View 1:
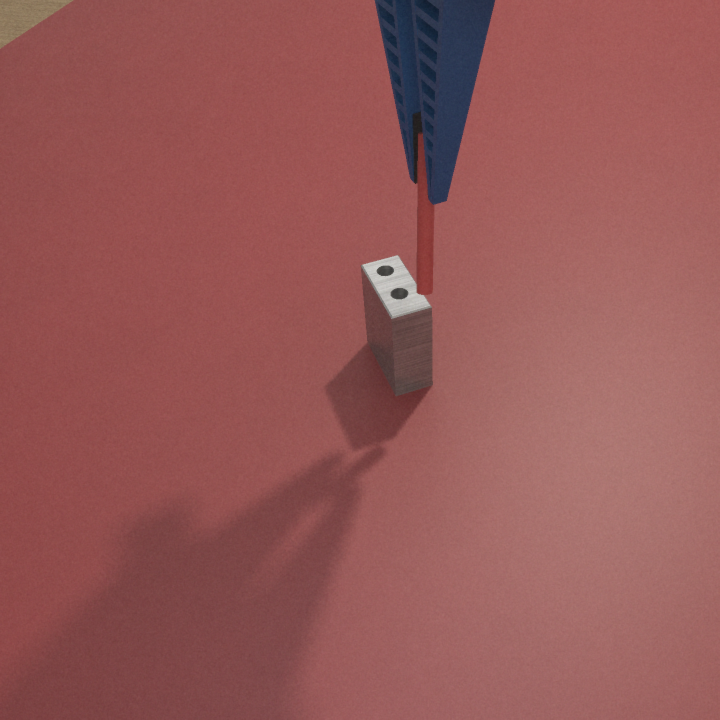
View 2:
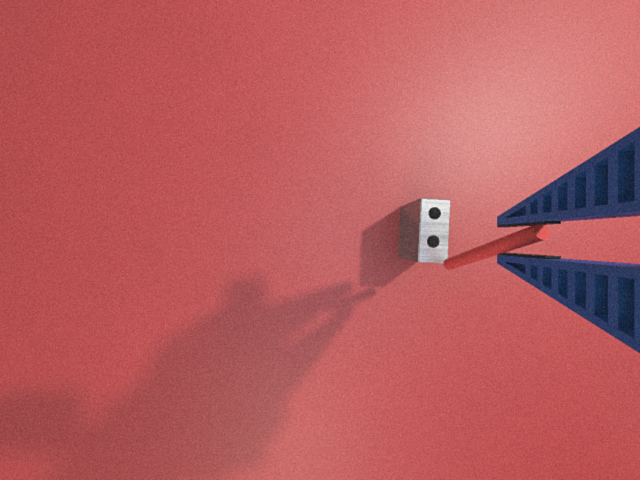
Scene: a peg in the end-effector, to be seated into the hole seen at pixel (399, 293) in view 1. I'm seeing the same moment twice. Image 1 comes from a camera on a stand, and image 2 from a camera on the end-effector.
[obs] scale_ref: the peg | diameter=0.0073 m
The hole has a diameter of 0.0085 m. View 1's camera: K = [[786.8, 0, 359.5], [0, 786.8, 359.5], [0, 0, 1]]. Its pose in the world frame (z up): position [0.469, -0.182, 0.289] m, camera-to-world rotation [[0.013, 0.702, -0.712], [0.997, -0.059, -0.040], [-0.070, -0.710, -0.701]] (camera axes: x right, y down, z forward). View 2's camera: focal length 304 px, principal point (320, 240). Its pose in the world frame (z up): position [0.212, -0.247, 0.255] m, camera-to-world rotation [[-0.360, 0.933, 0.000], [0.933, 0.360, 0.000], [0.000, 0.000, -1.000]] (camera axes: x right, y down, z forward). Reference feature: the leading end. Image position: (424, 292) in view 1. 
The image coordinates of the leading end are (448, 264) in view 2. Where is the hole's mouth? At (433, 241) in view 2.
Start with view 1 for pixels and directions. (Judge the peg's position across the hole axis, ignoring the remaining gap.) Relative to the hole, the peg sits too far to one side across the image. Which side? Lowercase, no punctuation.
right
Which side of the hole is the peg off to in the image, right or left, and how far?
Right, 11.5 mm
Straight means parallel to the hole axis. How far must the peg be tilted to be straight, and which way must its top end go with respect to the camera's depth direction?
18 degrees, top end toward the camera
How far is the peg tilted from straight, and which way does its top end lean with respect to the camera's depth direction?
18 degrees, top end away from the camera
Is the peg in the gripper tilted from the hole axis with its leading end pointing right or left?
Left
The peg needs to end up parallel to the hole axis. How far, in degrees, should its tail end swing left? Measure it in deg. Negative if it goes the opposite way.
2
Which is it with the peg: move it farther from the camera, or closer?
Move it farther from the camera, 10.7 mm.
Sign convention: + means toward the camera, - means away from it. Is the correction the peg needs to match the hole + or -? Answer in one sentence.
The correction is -.
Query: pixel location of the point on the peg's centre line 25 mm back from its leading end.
(425, 238)
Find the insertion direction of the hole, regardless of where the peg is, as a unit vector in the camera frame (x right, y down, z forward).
[0.07, 0.71, 0.70]
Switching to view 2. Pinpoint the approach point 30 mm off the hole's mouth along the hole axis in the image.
(453, 241)
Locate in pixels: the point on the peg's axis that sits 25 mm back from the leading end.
(473, 255)
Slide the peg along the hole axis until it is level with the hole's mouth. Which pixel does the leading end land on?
(442, 263)
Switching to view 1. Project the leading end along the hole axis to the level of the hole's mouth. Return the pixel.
(424, 307)
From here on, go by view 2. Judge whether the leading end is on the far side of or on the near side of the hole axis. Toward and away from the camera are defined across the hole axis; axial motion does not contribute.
Far side
